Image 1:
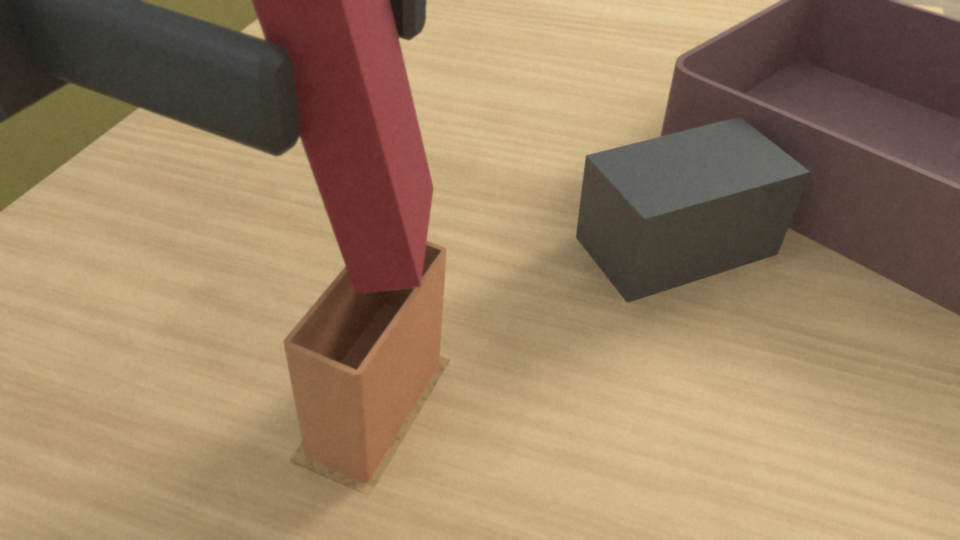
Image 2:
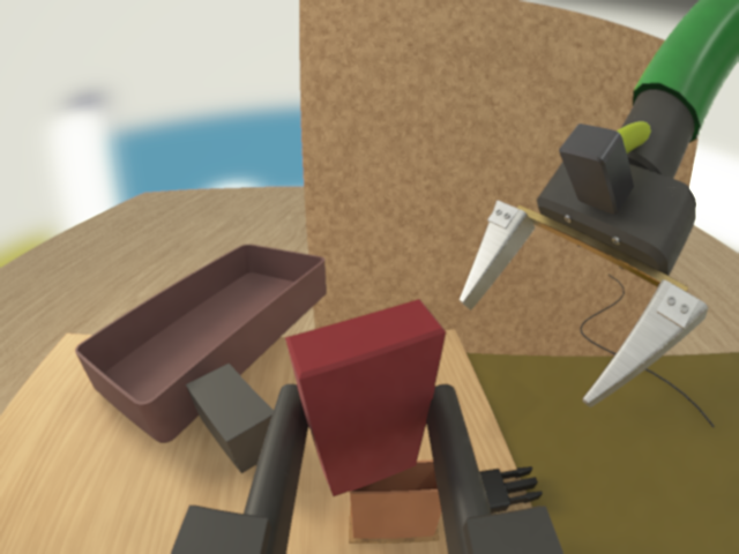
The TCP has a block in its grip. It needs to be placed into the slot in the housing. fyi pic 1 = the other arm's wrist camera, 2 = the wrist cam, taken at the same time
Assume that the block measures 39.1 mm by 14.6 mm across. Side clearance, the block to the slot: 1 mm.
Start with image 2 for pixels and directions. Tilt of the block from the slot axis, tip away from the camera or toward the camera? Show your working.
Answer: If it were straight, the block would be seen about 37° from end-on
It's seen about 22° from end-on
Its back end leans 37 - 22 = 15° toward the camera, so its tip points away from the camera
Final answer: Away
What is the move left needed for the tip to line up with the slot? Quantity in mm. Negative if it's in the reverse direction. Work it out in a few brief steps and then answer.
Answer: Tip at (369,469), slot at (398,476)
Gap along the axis ≈ 6.1 mm
Pushed straight in, it lands at (369,476)
Its miss has a component of 29.1 px left
Scale that way ≈ 2.2 px/mm
Offset = 29.1 / 2.2 = 13.2 mm
Final answer: -13.2
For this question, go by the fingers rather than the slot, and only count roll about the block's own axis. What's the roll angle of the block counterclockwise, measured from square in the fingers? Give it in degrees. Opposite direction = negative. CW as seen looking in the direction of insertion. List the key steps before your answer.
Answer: Across its tip, its midline runs from (329,482) to (406,454)
Square in the fingers, that would run from (327,468) to (410,468)
So it's rolled about 23° counterclockwise
Final answer: 23
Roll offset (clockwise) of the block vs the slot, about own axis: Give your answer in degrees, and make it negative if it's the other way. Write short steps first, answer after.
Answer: Across its tip, its midline runs from (329,482) to (406,454)
Matched to the slot, that would run from (327,468) to (410,468)
So it's rolled about 23° counterclockwise
Final answer: -23
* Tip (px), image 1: (398,239)
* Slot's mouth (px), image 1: (371,292)
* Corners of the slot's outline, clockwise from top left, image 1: (382,228), (441,250), (356,370), (289,341)
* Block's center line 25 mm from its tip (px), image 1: (372,148)
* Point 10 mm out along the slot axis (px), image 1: (369,262)
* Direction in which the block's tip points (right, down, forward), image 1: [0.15, 0.77, 0.62]
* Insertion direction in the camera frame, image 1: [-0.08, 0.70, 0.71]
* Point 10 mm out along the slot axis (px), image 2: (399,463)
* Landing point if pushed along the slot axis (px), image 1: (398,257)
